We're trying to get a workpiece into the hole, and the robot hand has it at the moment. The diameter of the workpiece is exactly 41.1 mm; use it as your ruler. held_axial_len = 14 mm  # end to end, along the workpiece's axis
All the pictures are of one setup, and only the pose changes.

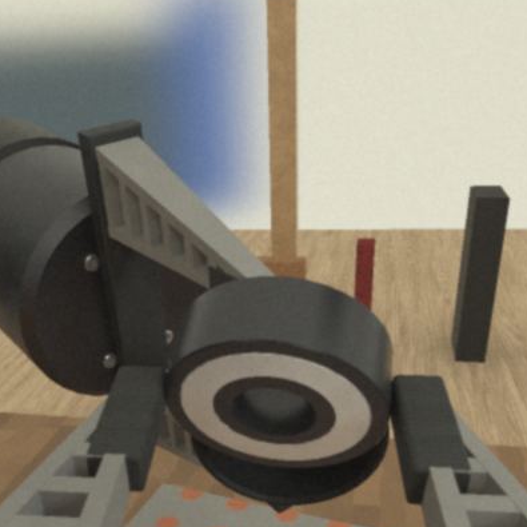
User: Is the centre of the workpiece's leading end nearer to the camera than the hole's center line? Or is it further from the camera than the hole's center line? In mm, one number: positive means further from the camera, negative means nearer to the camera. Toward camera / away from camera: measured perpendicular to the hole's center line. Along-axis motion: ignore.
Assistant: -29.8

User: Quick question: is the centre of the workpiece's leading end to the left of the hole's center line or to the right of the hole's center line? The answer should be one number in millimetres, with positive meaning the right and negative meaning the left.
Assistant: -1.8
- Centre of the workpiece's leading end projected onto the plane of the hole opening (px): (284, 330)
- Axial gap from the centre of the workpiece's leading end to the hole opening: 8.0 mm

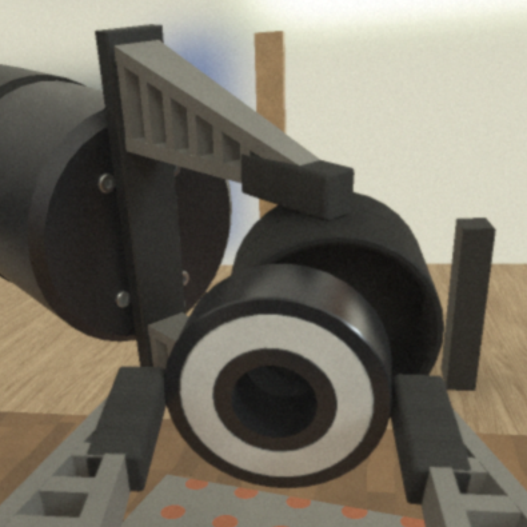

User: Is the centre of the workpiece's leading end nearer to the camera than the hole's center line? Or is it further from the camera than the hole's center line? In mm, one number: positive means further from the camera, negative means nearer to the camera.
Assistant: -1.9

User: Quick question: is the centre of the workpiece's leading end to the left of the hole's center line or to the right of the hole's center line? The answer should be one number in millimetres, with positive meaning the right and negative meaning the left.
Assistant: -9.6
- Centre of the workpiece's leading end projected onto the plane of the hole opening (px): (284, 335)
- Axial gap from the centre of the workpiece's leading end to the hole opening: 10.7 mm

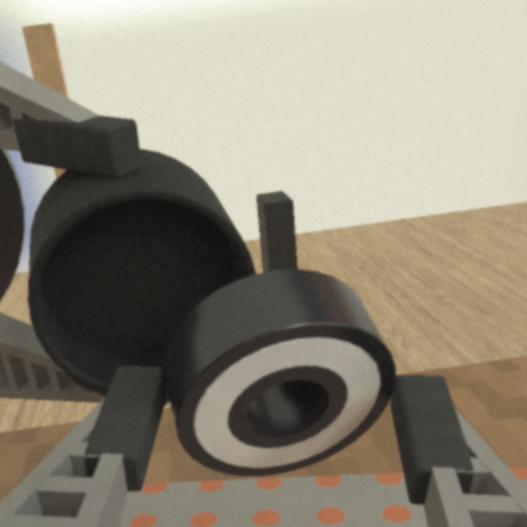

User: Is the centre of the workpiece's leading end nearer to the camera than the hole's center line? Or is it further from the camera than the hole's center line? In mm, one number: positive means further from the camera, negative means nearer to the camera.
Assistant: 12.0

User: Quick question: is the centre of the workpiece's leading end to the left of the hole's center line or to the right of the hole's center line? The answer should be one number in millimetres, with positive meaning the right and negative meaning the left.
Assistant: 18.5
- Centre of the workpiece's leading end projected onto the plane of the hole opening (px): (249, 319)
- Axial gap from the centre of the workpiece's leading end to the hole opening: 15.0 mm

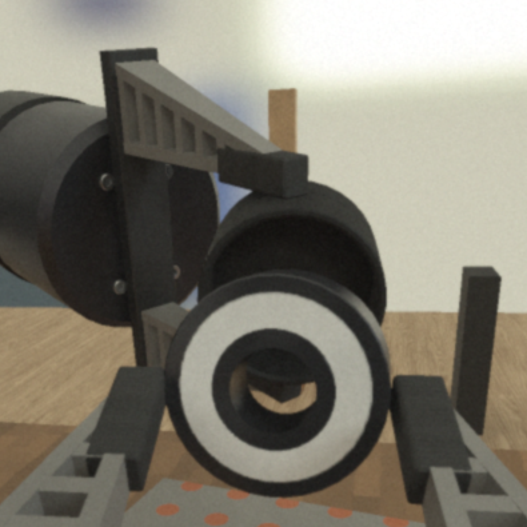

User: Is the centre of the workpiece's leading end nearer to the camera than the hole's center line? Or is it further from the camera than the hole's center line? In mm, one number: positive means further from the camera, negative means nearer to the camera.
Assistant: 0.0

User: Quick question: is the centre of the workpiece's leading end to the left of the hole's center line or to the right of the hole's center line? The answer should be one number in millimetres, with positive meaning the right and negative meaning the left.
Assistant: -0.2
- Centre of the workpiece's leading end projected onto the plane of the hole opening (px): (289, 304)
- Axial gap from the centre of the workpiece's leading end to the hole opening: 35.2 mm

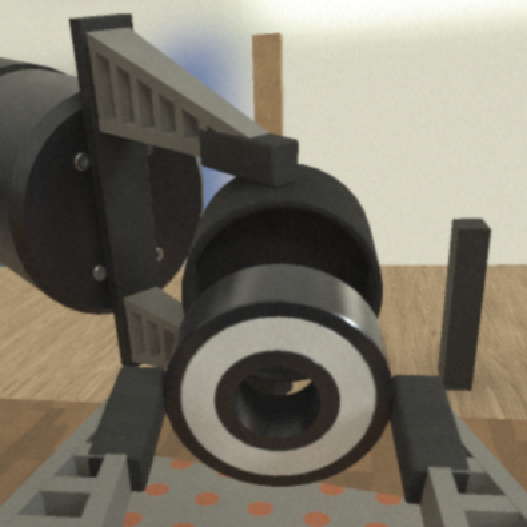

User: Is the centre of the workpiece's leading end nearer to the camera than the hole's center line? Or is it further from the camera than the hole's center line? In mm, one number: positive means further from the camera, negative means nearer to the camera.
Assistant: 0.0

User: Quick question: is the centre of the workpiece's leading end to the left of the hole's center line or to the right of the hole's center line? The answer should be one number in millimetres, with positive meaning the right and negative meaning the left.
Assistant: 0.0
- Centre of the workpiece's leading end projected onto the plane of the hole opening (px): (280, 300)
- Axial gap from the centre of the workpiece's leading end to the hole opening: 26.7 mm

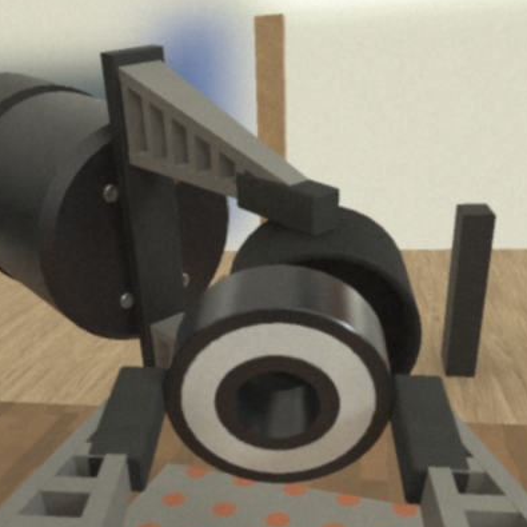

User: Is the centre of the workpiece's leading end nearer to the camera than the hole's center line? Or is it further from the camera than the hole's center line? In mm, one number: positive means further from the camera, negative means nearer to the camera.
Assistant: -10.0

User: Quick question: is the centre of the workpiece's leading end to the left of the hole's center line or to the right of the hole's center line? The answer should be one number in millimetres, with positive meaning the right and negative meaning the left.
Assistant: -8.5
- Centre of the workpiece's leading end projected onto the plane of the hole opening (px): (280, 308)
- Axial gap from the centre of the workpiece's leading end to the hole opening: 20.8 mm

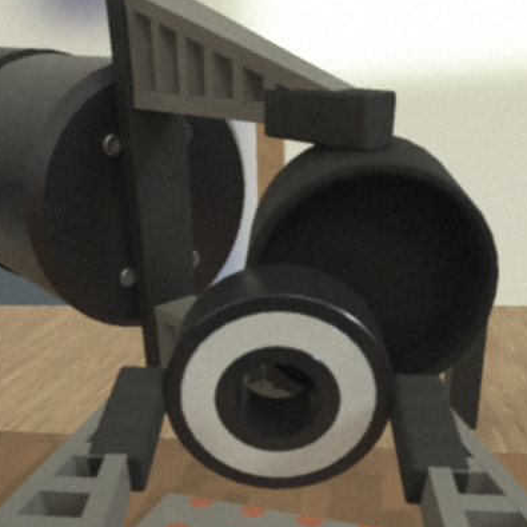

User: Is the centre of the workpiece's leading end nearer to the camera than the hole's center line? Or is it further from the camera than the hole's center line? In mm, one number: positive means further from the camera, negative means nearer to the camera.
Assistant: 12.5

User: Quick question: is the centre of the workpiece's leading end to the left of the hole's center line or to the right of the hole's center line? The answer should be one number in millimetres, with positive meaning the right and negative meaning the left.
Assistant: -17.8
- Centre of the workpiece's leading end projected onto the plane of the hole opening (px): (277, 363)
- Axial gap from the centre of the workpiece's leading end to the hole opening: 0.3 mm

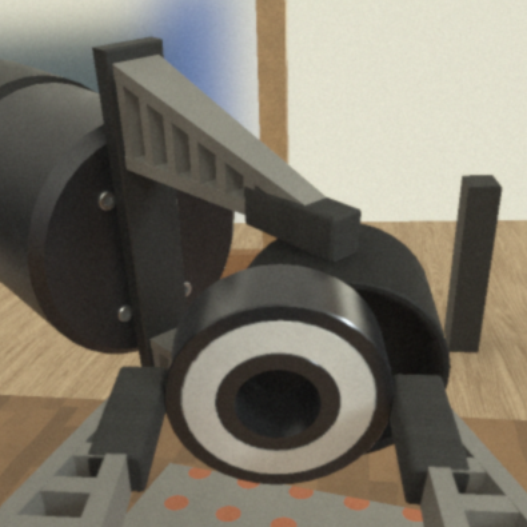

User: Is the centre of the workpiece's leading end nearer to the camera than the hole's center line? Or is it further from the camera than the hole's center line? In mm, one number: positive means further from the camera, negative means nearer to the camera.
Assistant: -8.7

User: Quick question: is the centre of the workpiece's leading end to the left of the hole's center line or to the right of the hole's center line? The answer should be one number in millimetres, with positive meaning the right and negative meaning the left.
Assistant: -11.7
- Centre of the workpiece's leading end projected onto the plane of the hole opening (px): (277, 347)
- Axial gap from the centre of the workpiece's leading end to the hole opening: 4.5 mm
